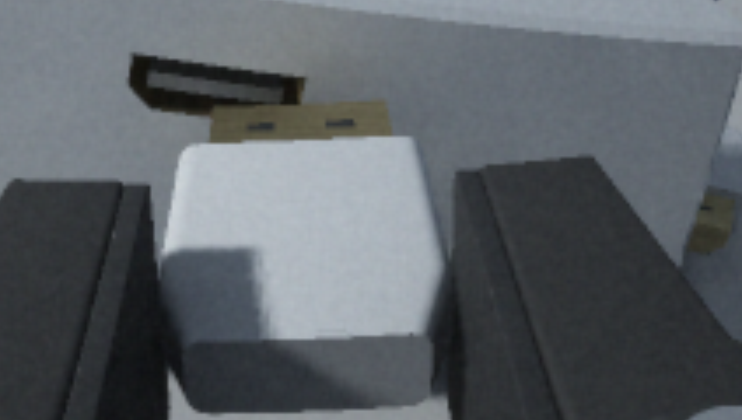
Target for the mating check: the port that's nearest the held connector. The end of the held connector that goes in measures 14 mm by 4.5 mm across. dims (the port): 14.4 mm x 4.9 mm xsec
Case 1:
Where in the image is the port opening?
(214, 92)

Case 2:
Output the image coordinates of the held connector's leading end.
(300, 127)

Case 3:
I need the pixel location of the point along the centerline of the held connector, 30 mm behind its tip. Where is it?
(307, 344)

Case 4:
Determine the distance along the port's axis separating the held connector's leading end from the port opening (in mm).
1.7 mm

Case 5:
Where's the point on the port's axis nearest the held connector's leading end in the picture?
(214, 100)

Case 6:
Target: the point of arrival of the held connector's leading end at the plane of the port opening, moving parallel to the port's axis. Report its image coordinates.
(299, 118)

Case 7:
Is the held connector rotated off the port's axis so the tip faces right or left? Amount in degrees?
Right, 3 degrees

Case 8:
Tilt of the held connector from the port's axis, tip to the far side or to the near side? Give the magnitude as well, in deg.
0 degrees

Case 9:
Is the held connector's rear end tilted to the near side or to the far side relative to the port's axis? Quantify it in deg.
0 degrees

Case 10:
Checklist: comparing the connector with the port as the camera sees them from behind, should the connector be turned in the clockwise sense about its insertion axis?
Yes

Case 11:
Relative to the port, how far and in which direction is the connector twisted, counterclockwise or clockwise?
It's twisted 12° counterclockwise.

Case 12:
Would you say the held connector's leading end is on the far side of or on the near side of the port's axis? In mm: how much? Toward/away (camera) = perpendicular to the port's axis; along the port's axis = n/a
Far side, 2.9 mm

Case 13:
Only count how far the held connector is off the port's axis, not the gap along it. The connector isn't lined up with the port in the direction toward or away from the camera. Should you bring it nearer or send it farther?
Nearer

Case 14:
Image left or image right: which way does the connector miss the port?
Image right

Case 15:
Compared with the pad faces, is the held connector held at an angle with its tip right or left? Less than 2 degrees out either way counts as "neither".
neither
